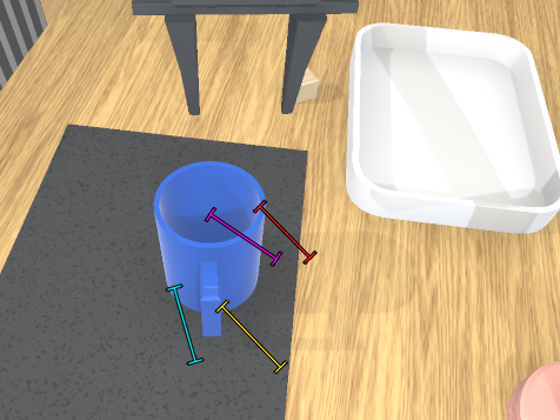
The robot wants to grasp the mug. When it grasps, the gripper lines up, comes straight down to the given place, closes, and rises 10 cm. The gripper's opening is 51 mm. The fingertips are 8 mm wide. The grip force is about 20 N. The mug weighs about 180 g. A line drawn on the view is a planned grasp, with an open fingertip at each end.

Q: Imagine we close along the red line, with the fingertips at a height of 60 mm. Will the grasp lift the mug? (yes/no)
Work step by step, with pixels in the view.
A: Open fingertips: (259, 206) and (309, 257)
Way in: a finger hits the mug at (256, 180).
Answer: no
